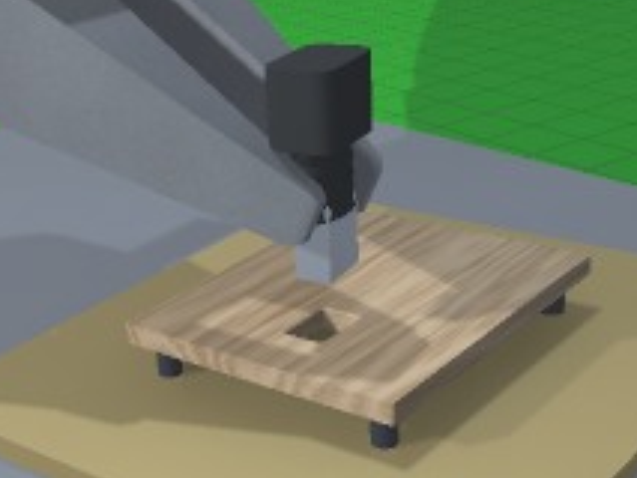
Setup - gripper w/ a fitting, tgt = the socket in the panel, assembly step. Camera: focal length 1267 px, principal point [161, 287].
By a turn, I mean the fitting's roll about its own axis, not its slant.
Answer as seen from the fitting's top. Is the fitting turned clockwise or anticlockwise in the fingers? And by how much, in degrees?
Anticlockwise, 8°
